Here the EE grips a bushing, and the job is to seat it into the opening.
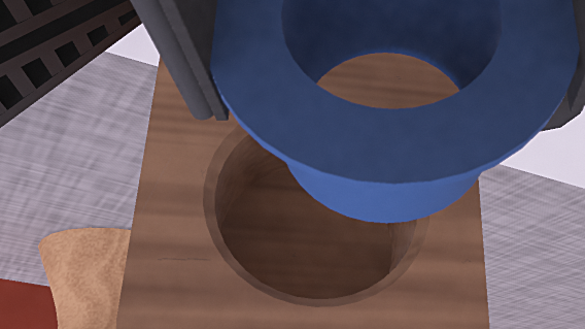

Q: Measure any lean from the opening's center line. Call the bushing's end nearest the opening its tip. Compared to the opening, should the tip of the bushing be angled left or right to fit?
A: Left.

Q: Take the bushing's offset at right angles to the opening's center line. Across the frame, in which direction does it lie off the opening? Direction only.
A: right

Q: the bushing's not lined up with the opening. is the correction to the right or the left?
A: to the left

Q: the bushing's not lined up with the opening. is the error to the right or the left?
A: to the right

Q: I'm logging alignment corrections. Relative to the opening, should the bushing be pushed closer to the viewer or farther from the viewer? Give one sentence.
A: It should be pushed closer to the viewer.

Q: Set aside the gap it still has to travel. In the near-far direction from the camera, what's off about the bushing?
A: It's too far from the camera.

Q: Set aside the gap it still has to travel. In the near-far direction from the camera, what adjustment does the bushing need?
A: Move it nearer the camera.

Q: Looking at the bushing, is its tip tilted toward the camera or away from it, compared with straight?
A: away
